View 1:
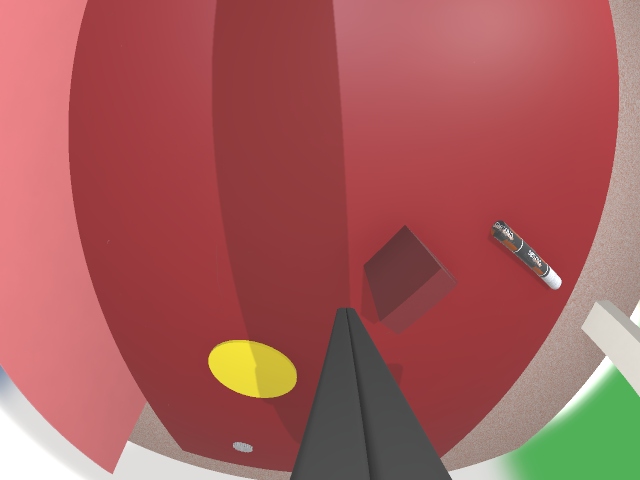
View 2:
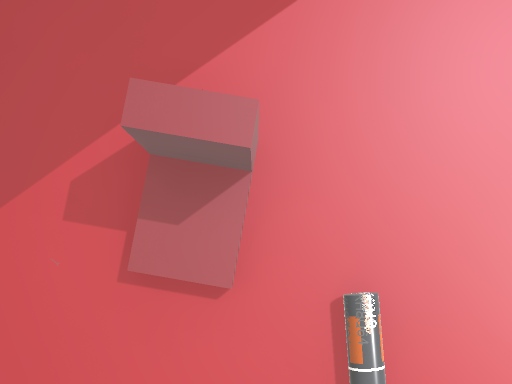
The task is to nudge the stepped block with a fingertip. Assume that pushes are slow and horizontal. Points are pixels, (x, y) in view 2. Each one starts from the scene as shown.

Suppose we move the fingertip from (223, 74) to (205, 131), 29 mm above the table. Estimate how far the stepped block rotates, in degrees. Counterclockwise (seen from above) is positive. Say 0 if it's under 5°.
0

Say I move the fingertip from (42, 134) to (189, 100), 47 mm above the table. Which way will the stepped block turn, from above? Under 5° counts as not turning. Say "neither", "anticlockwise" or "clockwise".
clockwise

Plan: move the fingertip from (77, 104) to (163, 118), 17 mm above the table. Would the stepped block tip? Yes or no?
No

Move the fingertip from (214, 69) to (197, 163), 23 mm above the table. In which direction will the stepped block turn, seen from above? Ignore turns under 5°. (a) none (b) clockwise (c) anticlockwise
a
